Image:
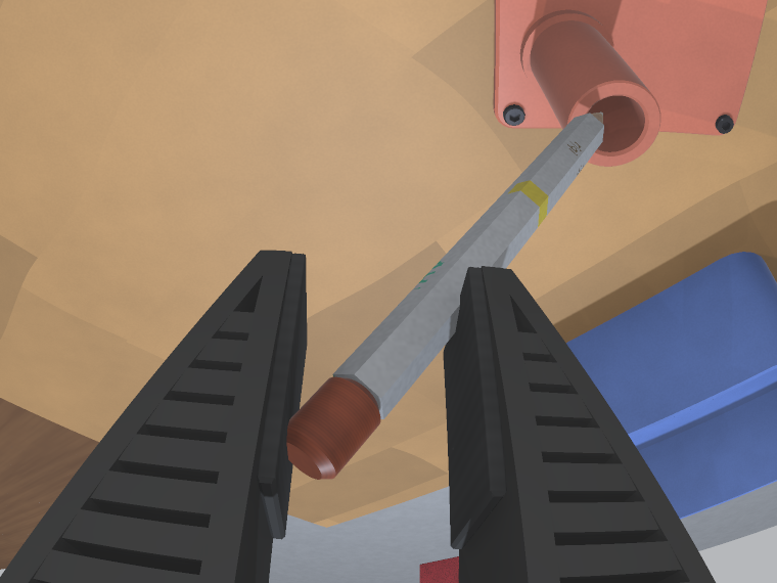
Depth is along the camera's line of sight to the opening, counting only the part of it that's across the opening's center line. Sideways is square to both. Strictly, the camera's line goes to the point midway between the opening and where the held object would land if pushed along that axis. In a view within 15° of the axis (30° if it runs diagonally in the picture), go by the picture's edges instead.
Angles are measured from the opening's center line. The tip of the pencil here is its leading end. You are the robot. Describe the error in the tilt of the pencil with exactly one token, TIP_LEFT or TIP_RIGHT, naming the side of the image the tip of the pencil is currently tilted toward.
TIP_RIGHT

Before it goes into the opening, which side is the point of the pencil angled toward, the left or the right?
It's angled toward the right.

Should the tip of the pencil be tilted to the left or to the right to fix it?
The tip should be tilted to the left.

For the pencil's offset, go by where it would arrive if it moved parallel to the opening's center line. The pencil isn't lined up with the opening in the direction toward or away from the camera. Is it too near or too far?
Too near

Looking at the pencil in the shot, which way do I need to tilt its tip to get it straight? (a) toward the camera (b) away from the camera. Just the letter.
a

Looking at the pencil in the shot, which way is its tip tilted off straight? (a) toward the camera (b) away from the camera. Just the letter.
b

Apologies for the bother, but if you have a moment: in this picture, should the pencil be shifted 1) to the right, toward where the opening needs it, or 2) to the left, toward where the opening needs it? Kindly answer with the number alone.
1

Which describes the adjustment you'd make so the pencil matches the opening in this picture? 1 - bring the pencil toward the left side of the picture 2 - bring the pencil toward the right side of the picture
2
